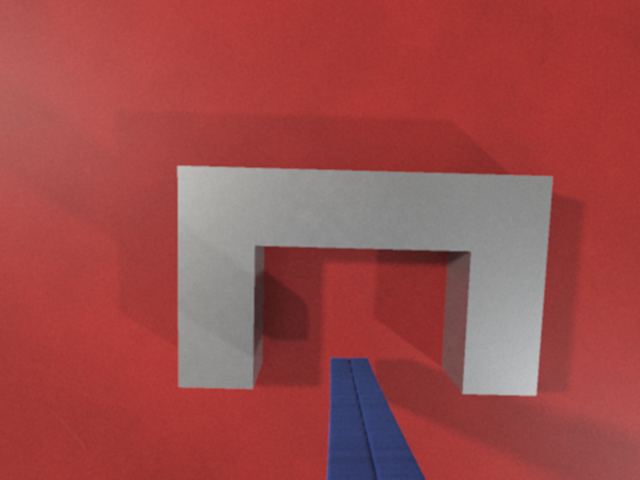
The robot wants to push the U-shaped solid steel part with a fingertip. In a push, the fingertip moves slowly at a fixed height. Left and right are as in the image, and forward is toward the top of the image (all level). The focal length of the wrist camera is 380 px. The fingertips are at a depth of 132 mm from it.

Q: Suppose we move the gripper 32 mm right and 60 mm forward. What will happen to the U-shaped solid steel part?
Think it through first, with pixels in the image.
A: The push goes from (348, 376) to (445, 203).
In the image, it goes mostly up.
The center of mass is at (359, 256).
The push's line passes right of the center of mass.
Pushing up, right of the center of mass, turns it counterclockwise.
Answer: It slides, and turns counterclockwise by about 15° (seen from above).
